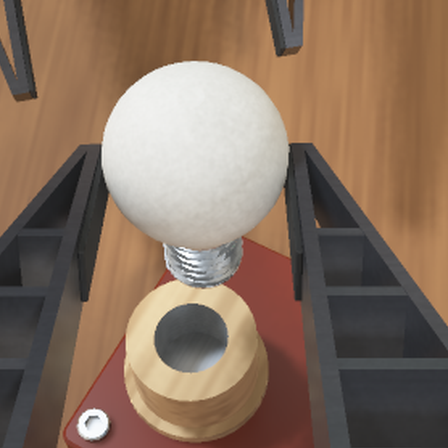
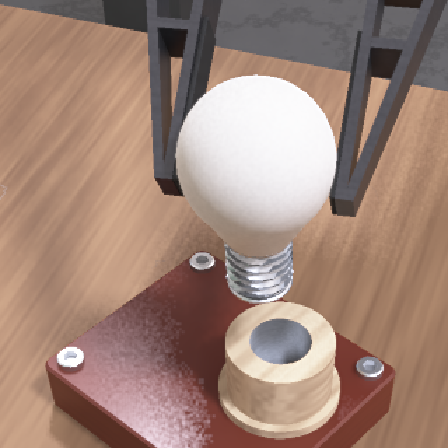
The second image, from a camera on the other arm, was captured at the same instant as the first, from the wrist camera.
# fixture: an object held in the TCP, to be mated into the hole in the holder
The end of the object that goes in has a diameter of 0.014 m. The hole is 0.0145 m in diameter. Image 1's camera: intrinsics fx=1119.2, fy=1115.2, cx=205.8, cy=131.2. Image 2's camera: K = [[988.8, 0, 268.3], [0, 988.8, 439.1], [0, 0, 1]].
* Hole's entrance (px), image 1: (191, 337)
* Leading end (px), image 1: (204, 256)
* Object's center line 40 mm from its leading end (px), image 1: (192, 121)
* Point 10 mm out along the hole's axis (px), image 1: (187, 315)
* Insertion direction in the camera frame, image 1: [0.06, 0.56, 0.83]
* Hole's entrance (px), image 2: (280, 341)
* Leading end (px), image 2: (259, 281)
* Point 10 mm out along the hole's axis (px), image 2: (281, 309)
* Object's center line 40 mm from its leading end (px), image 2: (255, 120)
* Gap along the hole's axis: 22.9 mm
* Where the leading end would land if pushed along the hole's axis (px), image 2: (259, 355)
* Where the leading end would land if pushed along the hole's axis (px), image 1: (210, 310)
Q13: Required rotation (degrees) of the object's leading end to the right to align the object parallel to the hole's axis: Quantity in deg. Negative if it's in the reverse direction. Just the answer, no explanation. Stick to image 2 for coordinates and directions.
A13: -1.4
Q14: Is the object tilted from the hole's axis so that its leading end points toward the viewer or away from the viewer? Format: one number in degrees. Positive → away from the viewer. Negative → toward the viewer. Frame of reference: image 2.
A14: 2.7
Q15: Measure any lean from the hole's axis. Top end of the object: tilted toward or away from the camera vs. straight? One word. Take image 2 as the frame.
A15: toward
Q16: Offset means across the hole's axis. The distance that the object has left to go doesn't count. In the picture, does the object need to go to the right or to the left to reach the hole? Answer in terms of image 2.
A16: It needs to go to the right.
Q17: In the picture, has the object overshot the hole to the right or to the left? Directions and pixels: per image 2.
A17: It has overshot to the left.
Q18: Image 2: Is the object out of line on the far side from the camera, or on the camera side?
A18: On the camera side, 4.7 mm.
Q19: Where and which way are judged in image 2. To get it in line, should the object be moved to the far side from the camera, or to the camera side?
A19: To the far side from the camera, 4.7 mm.
